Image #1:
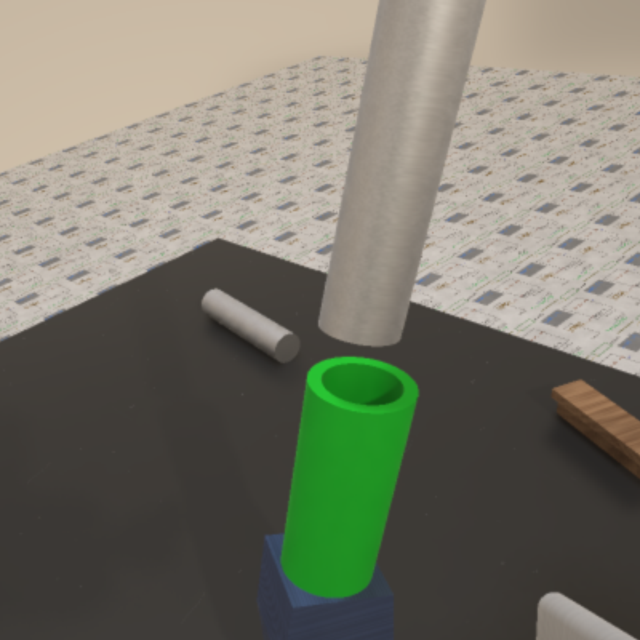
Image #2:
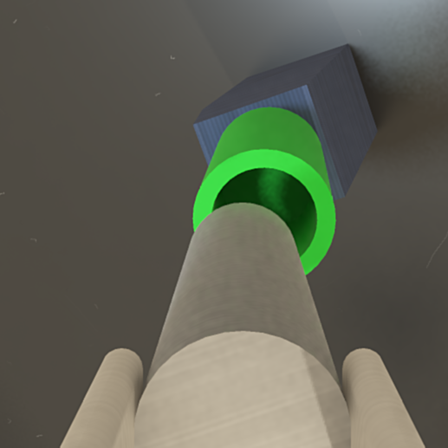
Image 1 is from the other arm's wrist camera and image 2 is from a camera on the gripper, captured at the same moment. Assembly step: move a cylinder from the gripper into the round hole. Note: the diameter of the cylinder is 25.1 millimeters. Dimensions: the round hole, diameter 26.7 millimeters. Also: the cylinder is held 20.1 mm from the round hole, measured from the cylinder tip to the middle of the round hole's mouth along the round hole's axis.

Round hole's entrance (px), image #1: (362, 383)
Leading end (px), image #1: (359, 329)
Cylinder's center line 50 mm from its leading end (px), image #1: (398, 151)
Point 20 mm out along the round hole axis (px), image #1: (373, 326)
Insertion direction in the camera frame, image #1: [-0.06, 0.79, 0.61]
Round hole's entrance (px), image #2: (264, 219)
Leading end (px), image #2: (242, 256)
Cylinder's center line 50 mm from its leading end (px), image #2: (242, 305)
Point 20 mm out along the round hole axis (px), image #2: (262, 240)
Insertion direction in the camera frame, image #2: [0.04, -0.22, 0.97]
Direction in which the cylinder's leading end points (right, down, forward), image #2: [0.00, -0.12, 0.99]
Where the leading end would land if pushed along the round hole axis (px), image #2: (246, 234)
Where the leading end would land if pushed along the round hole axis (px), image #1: (348, 387)

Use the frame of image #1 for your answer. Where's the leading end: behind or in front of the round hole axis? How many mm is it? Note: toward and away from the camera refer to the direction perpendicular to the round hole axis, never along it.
In front, 4 mm

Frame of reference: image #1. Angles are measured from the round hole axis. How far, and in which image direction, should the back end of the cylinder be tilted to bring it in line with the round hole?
2° to the left

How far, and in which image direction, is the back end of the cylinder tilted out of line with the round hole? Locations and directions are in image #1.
2° to the right

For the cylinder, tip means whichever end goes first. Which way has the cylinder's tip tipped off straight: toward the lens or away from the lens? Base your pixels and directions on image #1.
Toward the lens, by 6°.

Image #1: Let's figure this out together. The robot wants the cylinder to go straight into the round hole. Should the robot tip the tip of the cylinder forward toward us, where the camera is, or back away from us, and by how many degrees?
Back away from us, 6 degrees.

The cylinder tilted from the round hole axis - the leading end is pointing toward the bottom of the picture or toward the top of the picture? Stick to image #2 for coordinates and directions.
Down

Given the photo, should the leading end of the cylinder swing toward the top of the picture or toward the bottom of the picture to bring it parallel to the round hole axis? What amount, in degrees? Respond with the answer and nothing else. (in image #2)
Up, 6 degrees

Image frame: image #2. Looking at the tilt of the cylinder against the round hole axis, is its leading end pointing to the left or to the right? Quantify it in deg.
Left, 2 degrees

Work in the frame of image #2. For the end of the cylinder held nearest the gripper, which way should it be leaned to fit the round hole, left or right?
left
